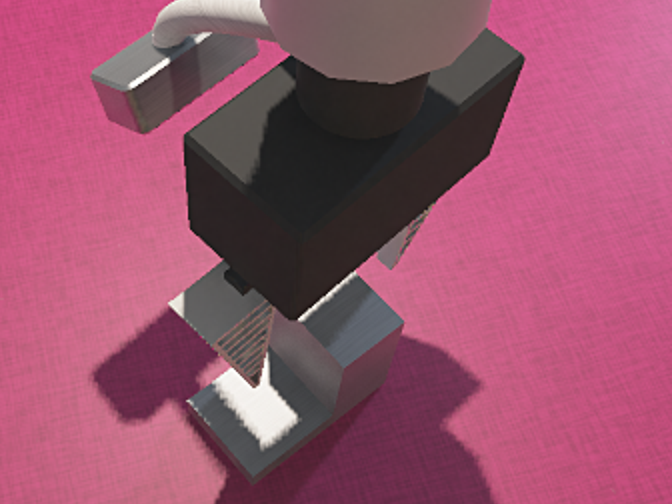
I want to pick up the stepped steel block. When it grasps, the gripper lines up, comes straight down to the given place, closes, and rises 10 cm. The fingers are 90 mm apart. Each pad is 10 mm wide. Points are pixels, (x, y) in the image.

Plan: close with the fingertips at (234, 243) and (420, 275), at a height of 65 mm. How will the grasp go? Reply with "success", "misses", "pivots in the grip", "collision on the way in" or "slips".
slips
